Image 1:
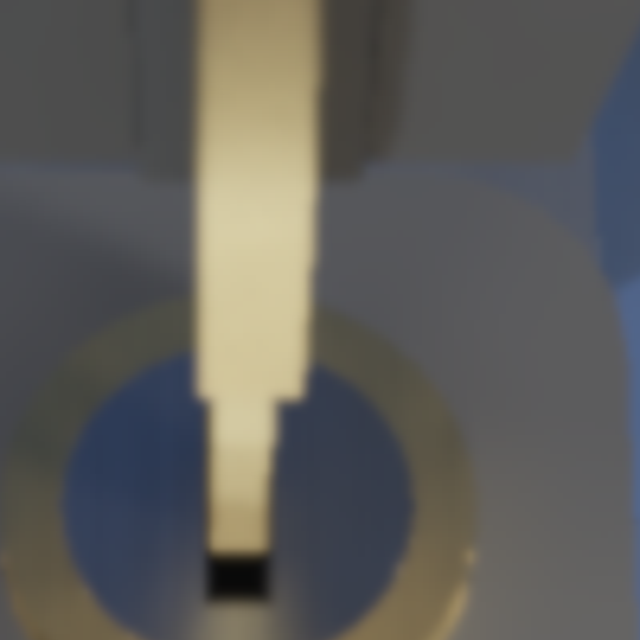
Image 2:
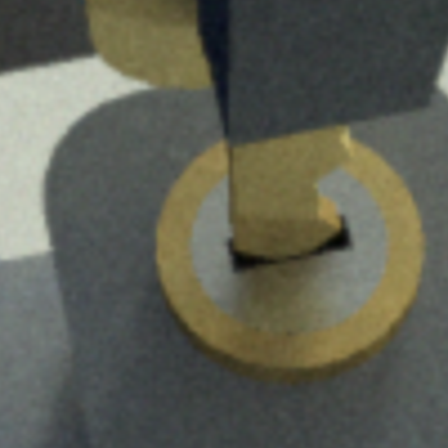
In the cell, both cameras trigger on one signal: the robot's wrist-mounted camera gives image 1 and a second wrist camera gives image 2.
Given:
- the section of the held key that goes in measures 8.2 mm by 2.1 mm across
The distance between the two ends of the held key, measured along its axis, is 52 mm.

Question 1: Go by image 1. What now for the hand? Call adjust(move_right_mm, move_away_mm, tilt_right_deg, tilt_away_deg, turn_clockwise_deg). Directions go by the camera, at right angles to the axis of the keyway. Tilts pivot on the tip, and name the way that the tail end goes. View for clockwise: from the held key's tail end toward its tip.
adjust(0.0, -0.1, 0, 0, 0)
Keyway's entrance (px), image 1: [238, 504]
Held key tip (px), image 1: [238, 501]
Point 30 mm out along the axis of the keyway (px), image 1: [248, 124]
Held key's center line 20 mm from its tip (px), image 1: [244, 265]
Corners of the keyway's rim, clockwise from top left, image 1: [205, 405], [271, 405], [271, 605], [204, 605]
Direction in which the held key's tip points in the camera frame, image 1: [0.02, 0.35, 0.94]
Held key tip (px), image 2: [288, 243]
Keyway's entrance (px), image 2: [289, 243]
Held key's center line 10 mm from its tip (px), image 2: [290, 181]
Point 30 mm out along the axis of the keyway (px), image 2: [296, 30]
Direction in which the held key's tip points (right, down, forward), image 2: [0.02, 0.35, 0.94]
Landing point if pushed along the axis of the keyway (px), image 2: [288, 243]
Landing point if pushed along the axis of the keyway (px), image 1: [238, 503]

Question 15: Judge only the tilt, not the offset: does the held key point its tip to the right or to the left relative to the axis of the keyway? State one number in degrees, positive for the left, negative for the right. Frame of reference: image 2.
0.0
